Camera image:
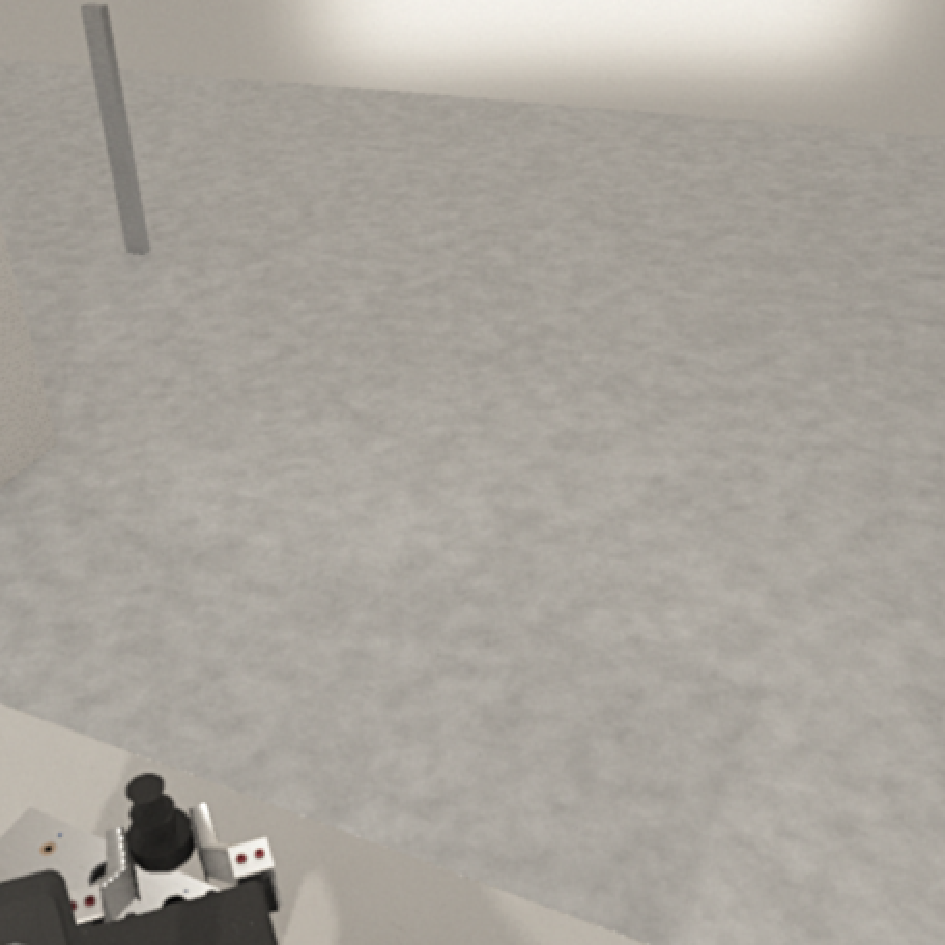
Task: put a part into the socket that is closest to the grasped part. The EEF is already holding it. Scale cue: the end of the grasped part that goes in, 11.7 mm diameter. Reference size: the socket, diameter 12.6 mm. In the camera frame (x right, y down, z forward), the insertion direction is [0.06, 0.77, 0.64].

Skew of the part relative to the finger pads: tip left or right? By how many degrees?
0°
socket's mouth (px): x=174, y=906
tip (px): x=169, y=864
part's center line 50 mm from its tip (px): x=146, y=793
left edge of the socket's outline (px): x=161, y=910
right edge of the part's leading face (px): x=180, y=861
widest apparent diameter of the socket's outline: 27 px
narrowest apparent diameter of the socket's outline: 21 px
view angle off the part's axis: 40°
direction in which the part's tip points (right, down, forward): [0.11, 0.77, 0.63]
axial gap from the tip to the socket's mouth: 2.97 cm
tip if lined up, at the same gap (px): x=164, y=867
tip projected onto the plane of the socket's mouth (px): x=179, y=903
